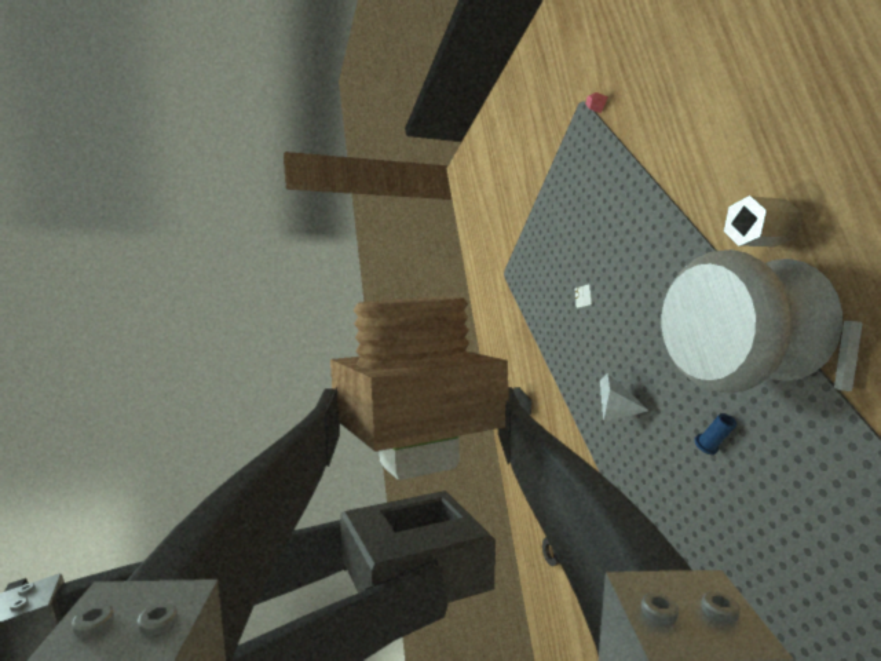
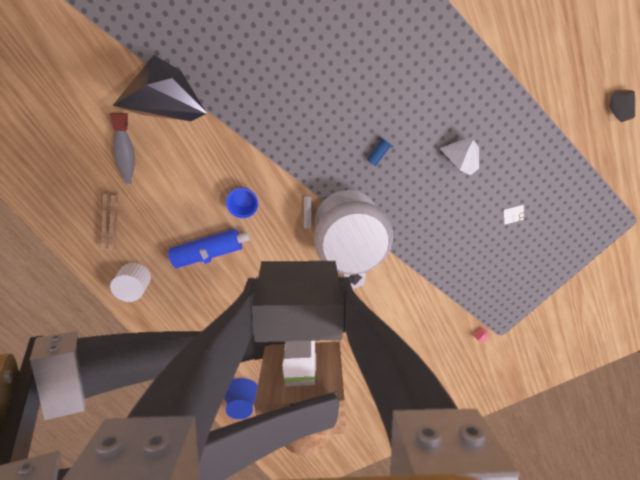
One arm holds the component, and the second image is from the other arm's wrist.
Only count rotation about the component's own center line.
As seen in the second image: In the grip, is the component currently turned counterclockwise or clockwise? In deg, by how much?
24 degrees clockwise

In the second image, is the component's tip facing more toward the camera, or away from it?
Toward
